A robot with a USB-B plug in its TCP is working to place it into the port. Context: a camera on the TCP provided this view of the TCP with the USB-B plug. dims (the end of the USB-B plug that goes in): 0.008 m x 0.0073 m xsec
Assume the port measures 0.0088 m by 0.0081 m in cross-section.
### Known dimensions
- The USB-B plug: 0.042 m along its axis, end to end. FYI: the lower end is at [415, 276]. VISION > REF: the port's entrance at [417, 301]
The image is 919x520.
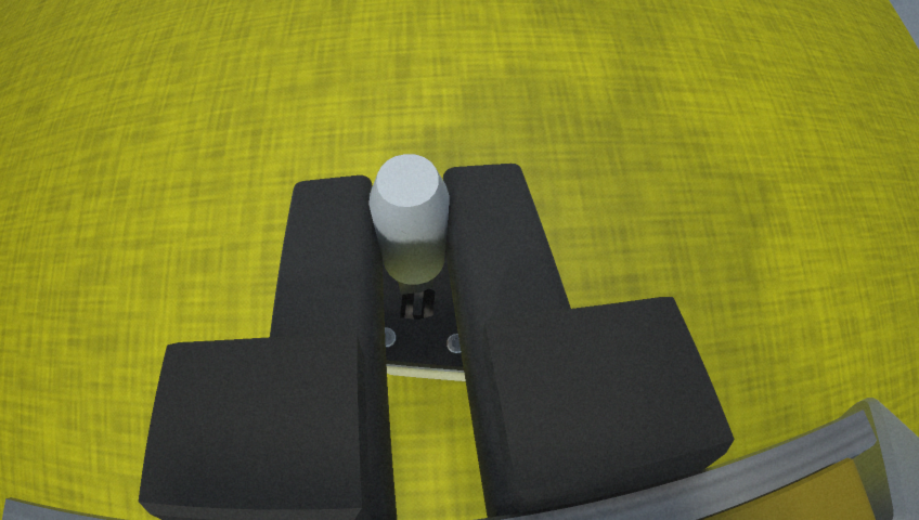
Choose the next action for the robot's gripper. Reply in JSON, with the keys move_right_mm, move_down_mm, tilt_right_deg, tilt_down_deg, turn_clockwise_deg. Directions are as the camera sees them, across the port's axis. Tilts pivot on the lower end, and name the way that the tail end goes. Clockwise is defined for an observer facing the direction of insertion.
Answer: {"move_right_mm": -0.2, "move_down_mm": 3.0, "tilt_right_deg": -2, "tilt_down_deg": 4, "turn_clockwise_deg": 11}
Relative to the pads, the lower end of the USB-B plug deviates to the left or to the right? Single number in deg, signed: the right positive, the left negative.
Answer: 0
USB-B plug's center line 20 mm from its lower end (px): [412, 240]
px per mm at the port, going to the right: 4.0
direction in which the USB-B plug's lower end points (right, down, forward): [-0.05, 0.36, 0.93]
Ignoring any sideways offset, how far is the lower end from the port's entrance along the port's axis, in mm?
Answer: Hard to tell from nearly end-on: probably 8 to 21 mm. A look from the side would settle it.
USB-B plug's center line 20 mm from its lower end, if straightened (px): [409, 247]
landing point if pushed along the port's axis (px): [419, 290]
